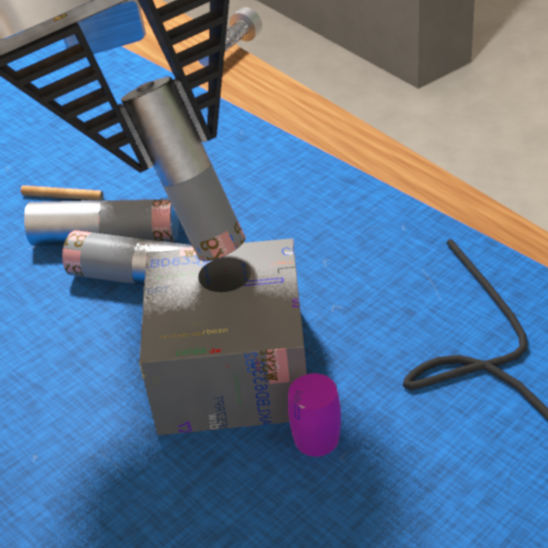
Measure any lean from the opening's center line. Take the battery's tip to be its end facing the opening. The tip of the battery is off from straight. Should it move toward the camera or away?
away

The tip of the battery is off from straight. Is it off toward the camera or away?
toward

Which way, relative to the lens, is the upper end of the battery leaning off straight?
Away from the lens

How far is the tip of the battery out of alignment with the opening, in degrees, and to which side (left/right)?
16 degrees, right

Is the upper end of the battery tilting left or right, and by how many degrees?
Left, 16 degrees

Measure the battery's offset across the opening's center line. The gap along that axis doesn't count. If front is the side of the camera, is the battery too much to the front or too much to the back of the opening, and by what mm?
Too much to the back, 5.9 mm.

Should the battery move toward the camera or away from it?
toward

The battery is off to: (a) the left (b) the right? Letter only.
b

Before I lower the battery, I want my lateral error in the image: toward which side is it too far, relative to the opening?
The right.

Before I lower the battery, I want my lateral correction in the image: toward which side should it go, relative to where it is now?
The left.
